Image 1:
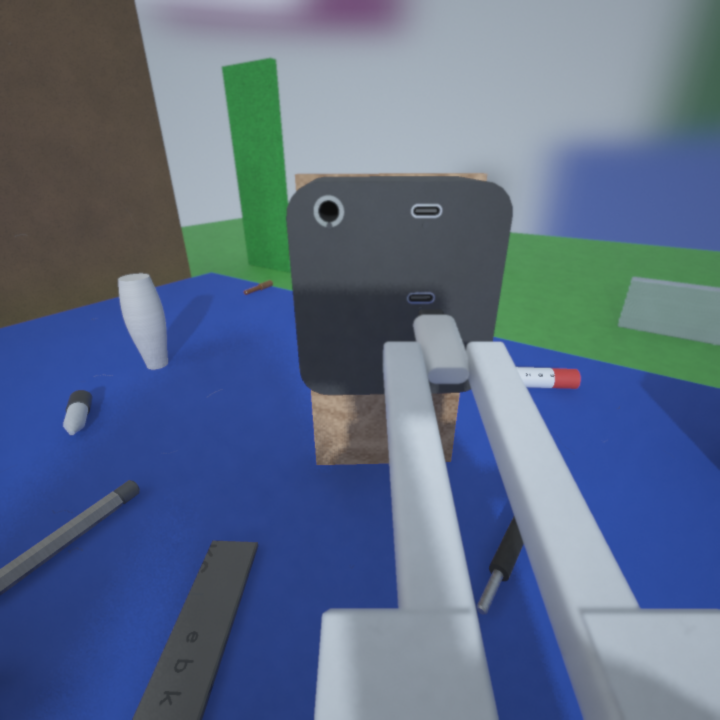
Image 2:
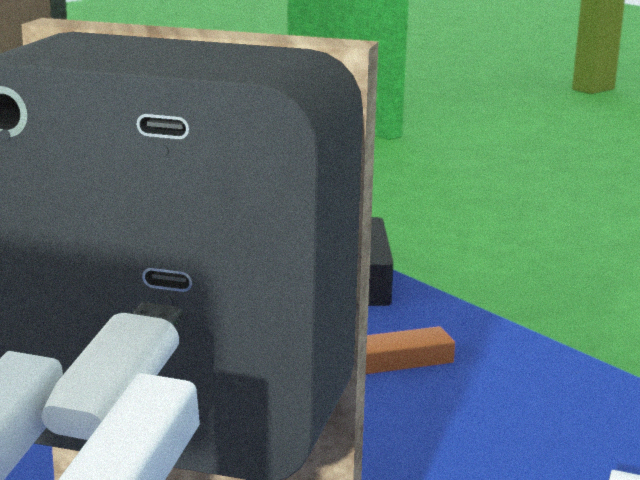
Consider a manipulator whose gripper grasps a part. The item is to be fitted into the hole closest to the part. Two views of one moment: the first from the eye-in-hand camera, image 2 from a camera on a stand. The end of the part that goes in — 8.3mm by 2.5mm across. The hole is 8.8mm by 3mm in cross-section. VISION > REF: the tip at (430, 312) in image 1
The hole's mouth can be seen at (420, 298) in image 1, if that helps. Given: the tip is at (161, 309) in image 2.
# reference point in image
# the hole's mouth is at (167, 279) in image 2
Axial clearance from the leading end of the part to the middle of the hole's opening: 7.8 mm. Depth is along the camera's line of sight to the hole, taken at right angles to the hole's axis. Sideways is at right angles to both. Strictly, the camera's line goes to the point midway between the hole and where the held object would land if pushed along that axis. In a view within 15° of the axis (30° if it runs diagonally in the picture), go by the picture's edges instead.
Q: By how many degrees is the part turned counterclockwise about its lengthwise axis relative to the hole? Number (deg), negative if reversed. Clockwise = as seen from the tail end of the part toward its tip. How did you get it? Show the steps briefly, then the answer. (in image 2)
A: Across its tip, its midline runs from (140, 306) to (183, 312)
Matched to the hole, that would run from (140, 306) to (183, 312)
So it's rolled about 0°
Answer: 0

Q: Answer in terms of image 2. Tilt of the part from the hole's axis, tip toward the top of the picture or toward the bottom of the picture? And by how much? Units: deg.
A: up, 5°

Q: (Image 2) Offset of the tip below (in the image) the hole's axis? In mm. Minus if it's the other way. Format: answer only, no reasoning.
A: 3.2

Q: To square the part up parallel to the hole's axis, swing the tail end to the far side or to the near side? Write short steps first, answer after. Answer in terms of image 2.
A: If it were straight, the part would be seen about 33° from end-on
It's seen about 41° from end-on
Its tail end leans 41 - 33 = 8° to the far side, so its tip points to the near side
Answer: near side
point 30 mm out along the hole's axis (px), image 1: (438, 333)
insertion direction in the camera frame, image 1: [-0.03, -0.44, 0.90]
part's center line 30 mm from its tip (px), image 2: (82, 411)
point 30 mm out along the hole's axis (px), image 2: (94, 348)
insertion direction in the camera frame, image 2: [0.26, -0.33, 0.91]
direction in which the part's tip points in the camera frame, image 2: [0.29, -0.47, 0.83]
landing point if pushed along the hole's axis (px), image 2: (178, 292)
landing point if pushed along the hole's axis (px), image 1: (426, 304)

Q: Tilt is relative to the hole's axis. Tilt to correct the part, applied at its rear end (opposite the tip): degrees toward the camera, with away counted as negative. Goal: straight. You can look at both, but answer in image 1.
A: 7°

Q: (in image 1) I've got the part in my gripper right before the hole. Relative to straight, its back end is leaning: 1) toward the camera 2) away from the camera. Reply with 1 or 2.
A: 2

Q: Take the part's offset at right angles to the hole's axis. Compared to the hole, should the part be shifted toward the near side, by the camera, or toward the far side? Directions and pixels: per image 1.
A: Toward the near side, 3.1 mm.

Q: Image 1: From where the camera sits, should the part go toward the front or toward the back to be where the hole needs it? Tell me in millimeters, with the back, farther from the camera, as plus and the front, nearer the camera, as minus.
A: -3.1 mm
